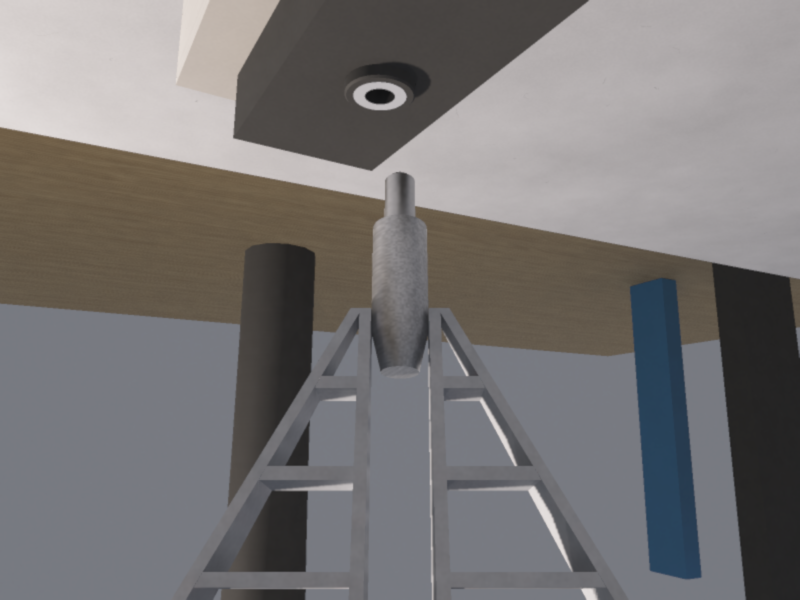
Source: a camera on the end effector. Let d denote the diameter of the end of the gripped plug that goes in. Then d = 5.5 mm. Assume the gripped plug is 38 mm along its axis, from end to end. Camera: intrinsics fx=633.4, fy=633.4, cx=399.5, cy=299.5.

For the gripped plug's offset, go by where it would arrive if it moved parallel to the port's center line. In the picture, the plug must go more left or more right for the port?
More left

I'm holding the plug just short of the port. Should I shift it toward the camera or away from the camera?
I should shift it away from the camera.

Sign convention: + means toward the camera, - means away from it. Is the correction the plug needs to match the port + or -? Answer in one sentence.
The correction is -.

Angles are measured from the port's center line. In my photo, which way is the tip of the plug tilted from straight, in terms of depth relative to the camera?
Away from the camera
